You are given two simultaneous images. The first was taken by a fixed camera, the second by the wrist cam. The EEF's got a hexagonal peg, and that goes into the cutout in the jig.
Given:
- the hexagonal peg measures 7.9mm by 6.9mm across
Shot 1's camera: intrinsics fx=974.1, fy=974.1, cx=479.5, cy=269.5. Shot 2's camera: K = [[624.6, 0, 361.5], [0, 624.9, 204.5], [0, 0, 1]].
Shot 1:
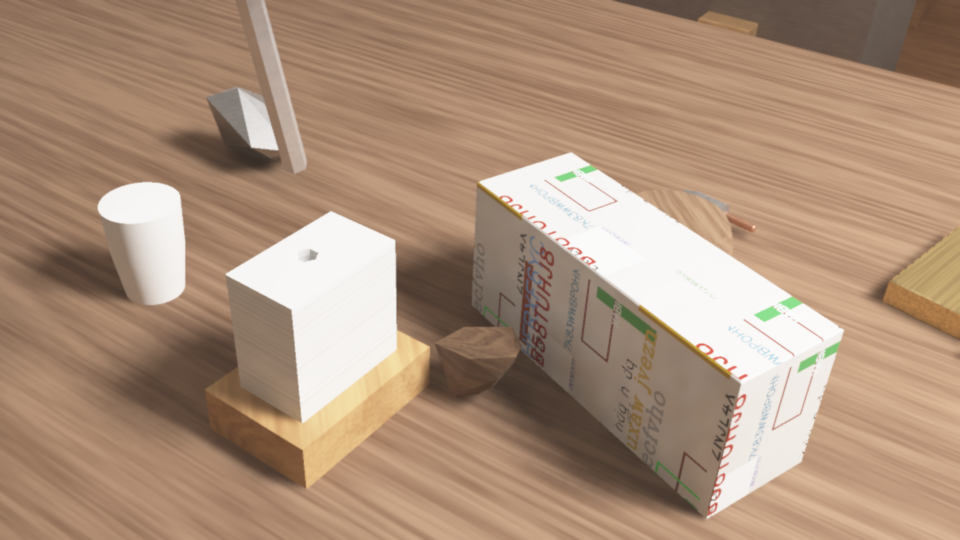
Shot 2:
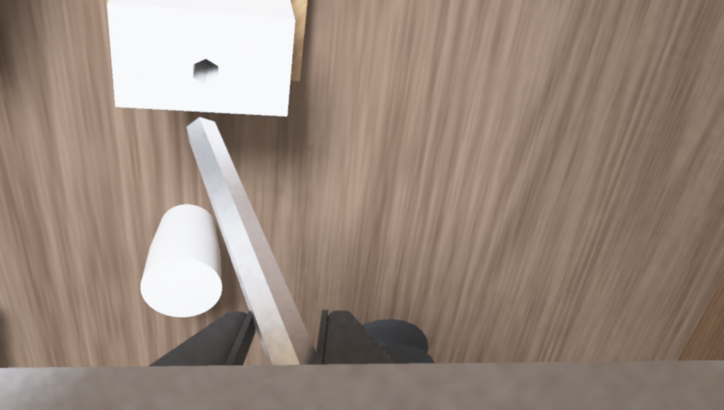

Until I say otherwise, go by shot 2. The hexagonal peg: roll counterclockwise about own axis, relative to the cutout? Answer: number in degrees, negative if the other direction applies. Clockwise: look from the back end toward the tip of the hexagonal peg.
8

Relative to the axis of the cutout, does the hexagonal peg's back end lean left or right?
Right

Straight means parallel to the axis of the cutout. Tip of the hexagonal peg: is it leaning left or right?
Left.

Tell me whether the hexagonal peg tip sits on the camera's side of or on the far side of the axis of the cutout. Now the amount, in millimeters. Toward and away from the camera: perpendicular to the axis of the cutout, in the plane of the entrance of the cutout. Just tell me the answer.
Far side, 2 mm

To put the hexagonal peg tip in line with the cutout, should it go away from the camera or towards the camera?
Towards
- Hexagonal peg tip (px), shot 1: (295, 165)
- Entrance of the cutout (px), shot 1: (306, 255)
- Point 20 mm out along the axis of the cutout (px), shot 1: (302, 204)
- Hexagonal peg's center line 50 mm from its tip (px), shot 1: (257, 29)
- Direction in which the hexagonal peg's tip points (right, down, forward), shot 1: [0.08, 0.70, 0.71]
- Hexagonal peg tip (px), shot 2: (201, 131)
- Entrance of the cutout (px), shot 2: (205, 71)
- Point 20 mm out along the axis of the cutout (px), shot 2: (203, 101)
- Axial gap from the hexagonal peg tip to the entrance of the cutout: 34 mm
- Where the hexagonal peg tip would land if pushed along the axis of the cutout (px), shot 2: (206, 77)
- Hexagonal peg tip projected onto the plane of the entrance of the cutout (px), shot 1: (302, 253)

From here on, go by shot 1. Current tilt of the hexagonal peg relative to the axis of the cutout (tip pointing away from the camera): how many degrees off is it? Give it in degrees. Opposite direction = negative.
9

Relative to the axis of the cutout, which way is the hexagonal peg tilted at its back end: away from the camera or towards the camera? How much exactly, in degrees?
Towards, 9 degrees
